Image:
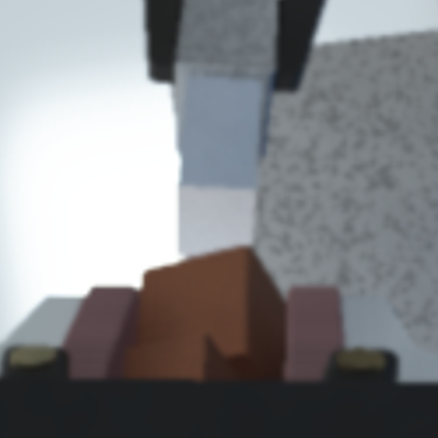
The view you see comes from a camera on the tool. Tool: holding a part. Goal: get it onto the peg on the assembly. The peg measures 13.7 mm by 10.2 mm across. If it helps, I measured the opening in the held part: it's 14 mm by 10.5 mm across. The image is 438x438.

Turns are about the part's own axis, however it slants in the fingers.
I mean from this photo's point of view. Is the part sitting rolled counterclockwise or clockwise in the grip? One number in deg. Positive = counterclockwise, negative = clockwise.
20.5
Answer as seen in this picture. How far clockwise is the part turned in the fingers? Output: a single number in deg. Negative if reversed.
-20.5
